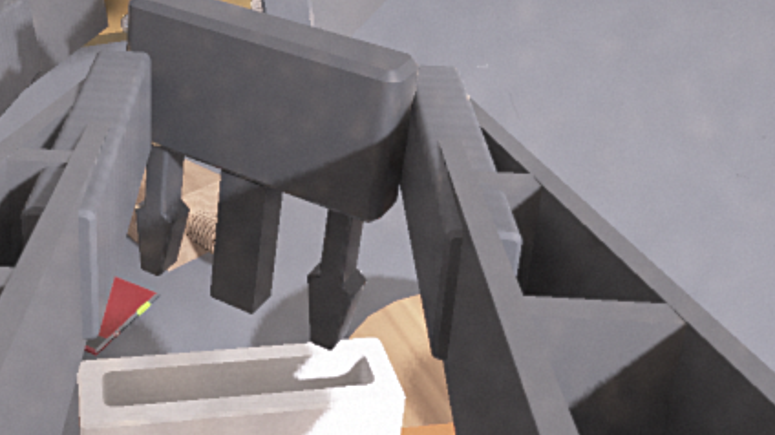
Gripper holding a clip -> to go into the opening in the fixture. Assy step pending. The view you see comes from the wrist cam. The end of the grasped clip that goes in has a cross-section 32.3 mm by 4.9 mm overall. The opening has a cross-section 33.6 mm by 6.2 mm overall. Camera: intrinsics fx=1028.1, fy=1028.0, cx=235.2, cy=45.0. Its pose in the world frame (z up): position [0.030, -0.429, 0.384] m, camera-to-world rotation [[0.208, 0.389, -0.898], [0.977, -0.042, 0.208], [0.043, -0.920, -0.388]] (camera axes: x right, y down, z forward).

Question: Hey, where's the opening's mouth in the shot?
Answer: (239, 378)
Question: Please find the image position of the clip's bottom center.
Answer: (240, 299)
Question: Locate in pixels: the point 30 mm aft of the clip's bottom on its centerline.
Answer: (261, 93)
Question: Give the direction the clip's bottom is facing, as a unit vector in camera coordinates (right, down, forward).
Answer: [-0.08, 0.92, 0.38]
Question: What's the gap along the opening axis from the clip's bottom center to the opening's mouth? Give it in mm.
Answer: 3.6 mm
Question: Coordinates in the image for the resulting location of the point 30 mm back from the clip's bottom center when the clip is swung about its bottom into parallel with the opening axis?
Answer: (251, 93)
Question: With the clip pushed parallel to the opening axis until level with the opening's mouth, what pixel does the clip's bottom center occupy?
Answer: (238, 321)
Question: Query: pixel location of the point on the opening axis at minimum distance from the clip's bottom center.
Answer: (240, 354)
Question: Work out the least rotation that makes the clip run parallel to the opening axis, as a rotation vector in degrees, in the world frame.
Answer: [2, 0, 0]
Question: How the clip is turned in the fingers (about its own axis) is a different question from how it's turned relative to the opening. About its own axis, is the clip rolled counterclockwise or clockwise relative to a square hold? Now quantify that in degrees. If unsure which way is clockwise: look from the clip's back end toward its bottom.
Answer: Clockwise, 27 degrees
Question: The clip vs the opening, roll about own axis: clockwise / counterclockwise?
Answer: Clockwise
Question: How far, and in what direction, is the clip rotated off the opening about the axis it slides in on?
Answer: 40 degrees clockwise
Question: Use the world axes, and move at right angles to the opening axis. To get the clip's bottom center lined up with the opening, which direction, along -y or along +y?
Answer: -y
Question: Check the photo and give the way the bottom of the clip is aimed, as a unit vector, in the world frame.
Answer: [0.00, -0.04, -1.00]
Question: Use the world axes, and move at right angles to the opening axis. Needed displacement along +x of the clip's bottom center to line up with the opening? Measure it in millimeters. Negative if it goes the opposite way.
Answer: 10.8
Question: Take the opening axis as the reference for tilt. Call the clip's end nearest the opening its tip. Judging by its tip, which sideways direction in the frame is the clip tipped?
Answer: Left
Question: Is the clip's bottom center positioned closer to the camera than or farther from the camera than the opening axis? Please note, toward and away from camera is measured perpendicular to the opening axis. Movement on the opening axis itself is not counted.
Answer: Farther
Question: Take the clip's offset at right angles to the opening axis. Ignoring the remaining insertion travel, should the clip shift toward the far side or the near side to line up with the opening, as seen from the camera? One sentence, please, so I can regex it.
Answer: It should shift toward the near side.
